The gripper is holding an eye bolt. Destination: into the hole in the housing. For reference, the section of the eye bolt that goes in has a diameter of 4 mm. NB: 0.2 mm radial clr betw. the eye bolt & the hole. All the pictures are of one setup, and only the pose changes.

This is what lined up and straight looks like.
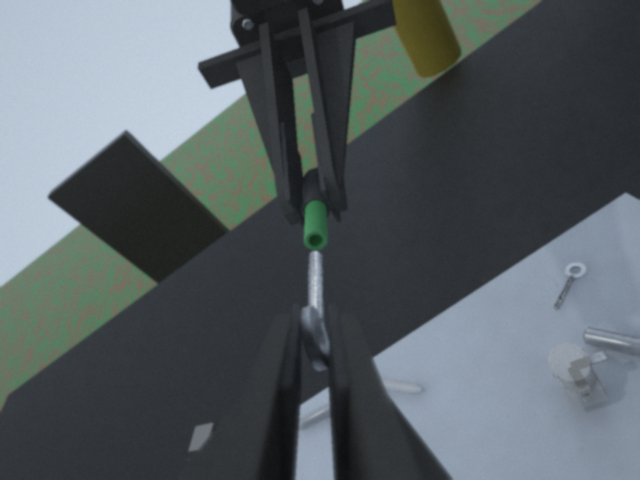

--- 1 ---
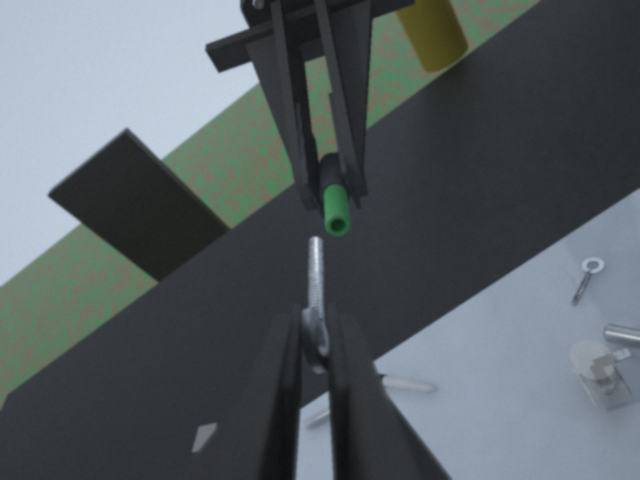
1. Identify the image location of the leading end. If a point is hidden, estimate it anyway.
(316, 241)
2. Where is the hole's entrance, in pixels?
(338, 225)

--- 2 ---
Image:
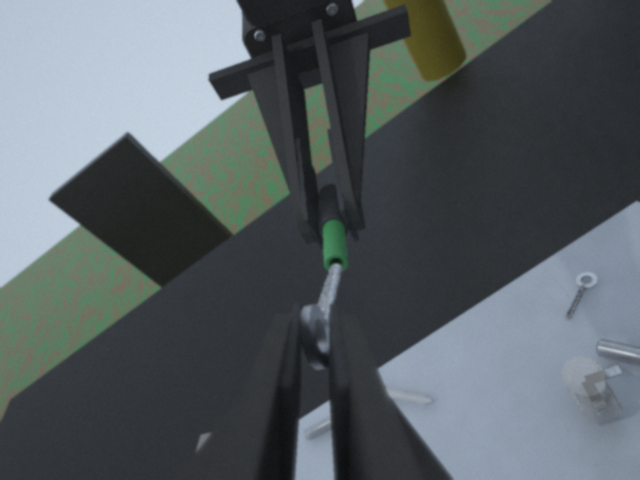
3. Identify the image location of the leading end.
(336, 269)
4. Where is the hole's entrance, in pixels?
(336, 263)

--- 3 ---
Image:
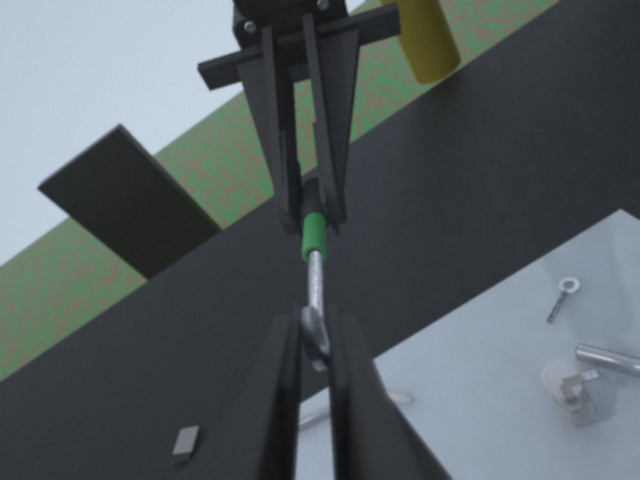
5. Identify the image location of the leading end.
(315, 256)
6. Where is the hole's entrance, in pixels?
(314, 255)
